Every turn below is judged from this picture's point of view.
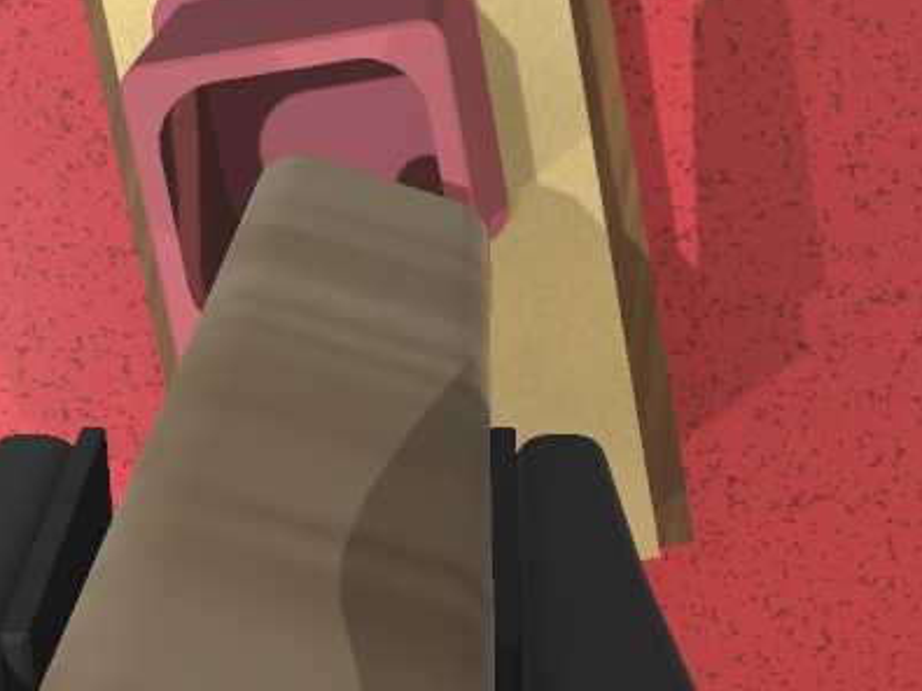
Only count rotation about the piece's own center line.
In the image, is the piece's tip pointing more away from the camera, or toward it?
Away
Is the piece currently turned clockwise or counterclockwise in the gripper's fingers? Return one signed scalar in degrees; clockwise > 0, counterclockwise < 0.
+18
